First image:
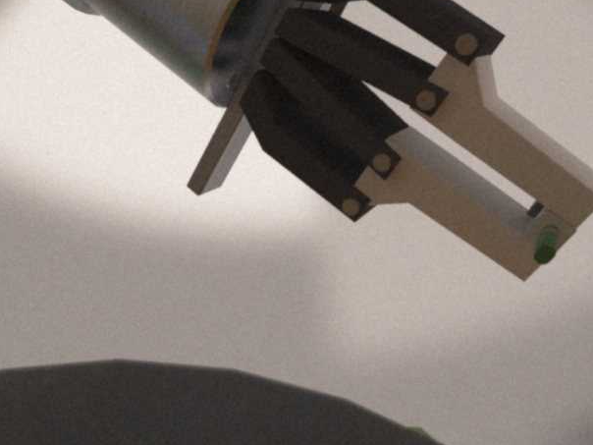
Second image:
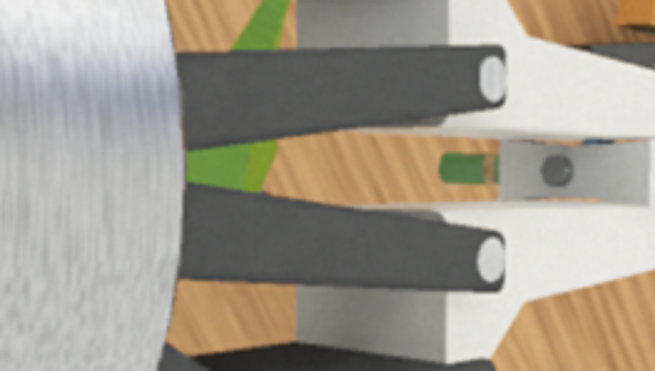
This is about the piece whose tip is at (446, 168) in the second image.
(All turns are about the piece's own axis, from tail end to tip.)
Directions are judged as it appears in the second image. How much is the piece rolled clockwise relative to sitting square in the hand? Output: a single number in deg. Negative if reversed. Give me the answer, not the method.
1
